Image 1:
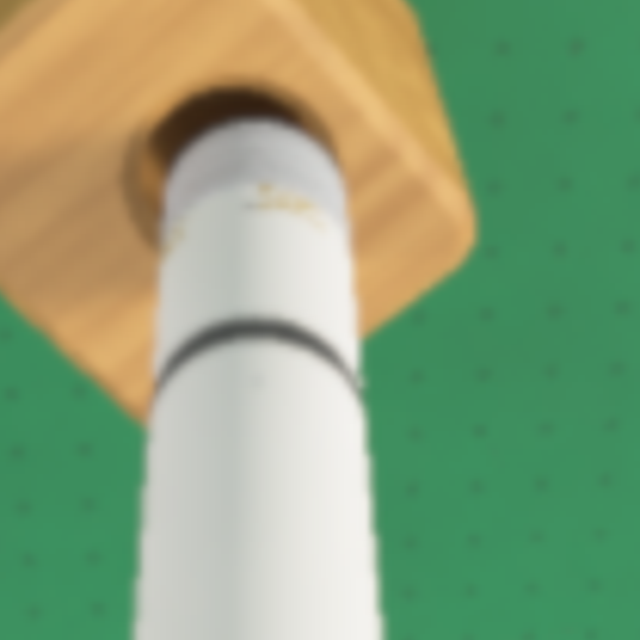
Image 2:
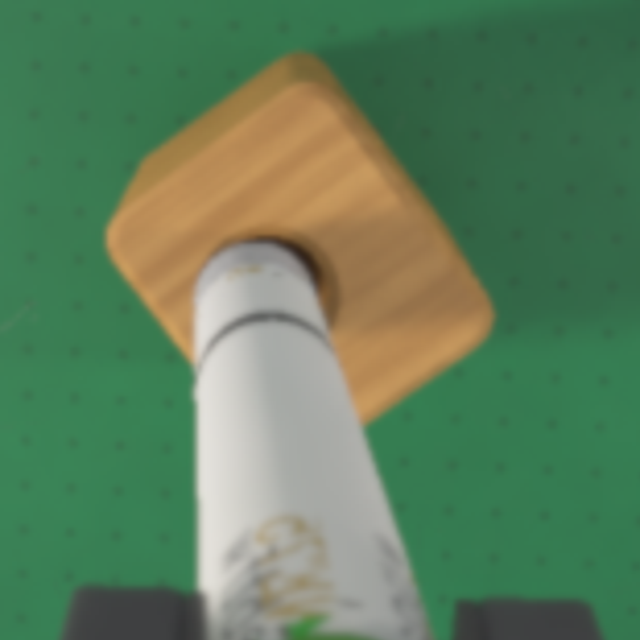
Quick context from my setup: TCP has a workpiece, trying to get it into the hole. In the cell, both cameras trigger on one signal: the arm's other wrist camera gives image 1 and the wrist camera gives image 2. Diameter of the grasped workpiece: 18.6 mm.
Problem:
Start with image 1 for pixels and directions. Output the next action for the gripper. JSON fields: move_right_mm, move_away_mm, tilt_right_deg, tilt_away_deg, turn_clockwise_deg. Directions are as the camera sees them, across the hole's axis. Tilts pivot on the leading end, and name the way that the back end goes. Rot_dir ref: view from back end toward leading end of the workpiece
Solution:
{"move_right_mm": -2.2, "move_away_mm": -0.8, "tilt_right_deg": 3, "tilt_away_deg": 0, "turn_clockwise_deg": 0}
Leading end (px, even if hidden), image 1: (255, 204)
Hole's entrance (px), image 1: (231, 179)
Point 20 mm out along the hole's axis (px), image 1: (240, 270)
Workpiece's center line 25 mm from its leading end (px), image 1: (255, 323)
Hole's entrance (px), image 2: (268, 296)
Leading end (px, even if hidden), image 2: (254, 299)
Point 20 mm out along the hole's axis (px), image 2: (268, 331)
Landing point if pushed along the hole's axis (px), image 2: (254, 291)
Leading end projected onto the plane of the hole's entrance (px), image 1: (252, 184)
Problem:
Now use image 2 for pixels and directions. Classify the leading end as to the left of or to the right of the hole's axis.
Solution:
Left
